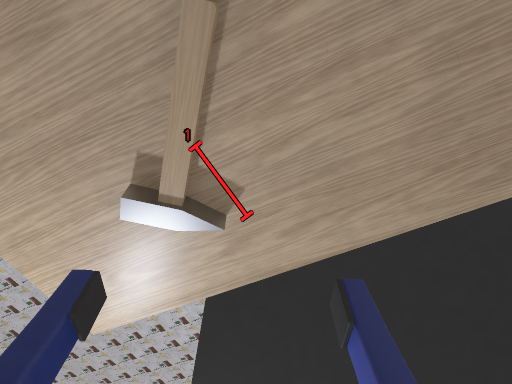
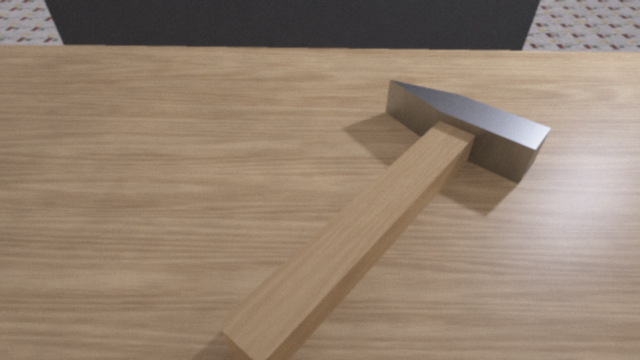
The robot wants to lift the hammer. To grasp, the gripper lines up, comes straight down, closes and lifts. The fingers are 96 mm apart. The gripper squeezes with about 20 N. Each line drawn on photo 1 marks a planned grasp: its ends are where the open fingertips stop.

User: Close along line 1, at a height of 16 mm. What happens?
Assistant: A finger hits the hammer on the way in.

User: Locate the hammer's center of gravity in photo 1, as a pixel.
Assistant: (168, 201)
